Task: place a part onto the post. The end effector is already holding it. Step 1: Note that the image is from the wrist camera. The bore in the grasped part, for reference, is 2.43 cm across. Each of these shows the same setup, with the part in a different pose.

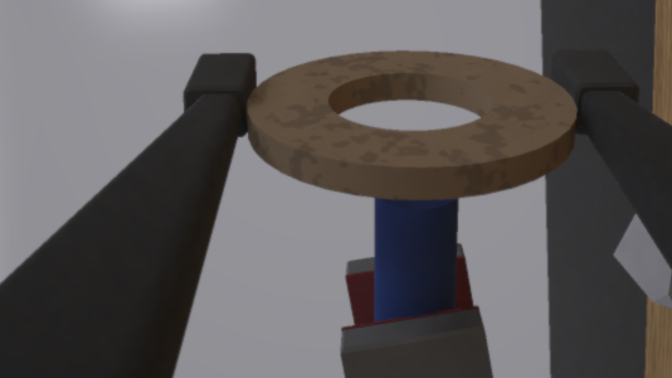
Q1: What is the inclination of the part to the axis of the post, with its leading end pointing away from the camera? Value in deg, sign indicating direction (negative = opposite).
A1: 0
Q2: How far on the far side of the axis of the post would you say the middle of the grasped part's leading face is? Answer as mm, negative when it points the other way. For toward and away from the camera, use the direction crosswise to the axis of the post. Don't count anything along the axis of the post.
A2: -4
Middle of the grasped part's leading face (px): (409,128)

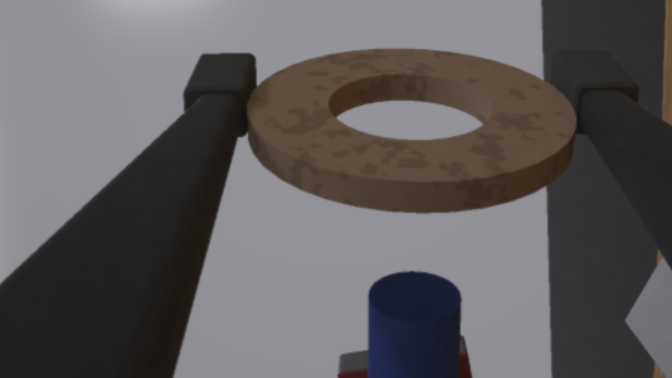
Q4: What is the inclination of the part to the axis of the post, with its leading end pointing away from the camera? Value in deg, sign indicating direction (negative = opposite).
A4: +3
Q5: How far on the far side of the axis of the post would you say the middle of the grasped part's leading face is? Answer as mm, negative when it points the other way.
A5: +13
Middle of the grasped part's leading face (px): (408,132)

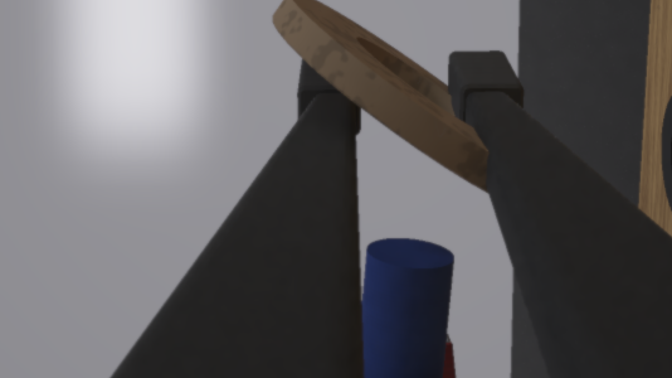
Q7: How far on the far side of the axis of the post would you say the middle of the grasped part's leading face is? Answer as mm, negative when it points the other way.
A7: 0
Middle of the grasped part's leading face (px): (405,109)

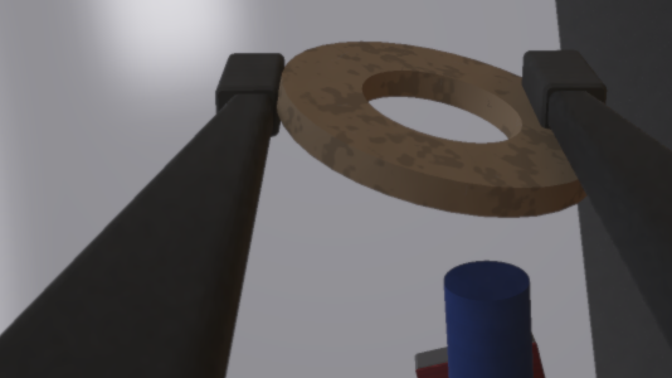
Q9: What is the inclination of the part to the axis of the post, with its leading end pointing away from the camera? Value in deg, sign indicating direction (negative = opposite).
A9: +6
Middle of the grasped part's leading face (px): (434,131)

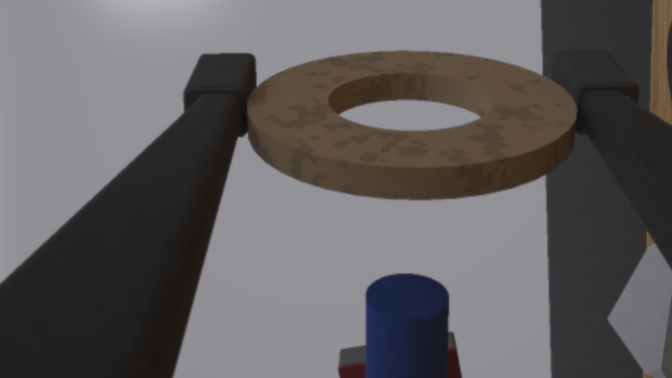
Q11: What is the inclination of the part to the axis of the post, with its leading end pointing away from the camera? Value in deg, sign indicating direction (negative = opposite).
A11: 0
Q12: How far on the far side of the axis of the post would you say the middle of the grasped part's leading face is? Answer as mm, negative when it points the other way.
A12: 0
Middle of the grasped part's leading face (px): (409,128)

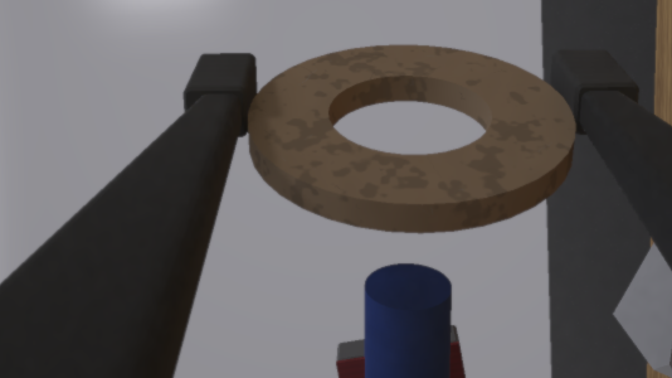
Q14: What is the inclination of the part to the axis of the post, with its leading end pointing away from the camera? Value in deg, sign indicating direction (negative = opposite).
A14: +7
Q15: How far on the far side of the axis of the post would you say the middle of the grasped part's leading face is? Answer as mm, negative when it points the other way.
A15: +6
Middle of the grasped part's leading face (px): (409,139)

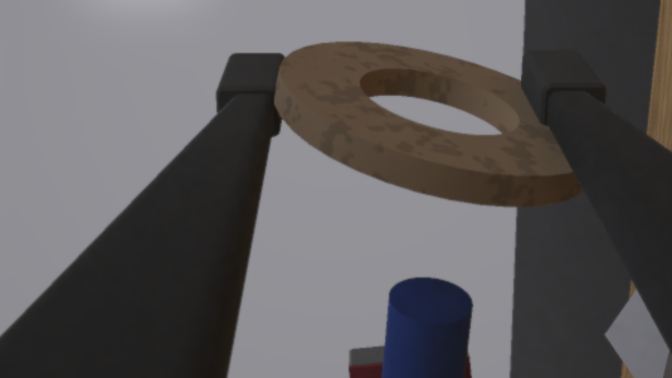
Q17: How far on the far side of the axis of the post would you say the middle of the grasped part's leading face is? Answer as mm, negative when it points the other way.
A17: +1
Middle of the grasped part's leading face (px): (431,128)

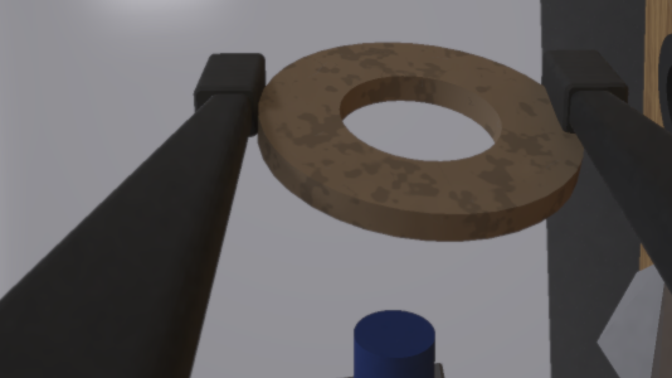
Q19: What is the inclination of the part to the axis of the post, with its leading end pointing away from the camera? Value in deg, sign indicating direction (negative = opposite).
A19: +9
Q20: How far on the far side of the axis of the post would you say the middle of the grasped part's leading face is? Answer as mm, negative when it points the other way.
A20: 0
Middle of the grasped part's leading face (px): (416,141)
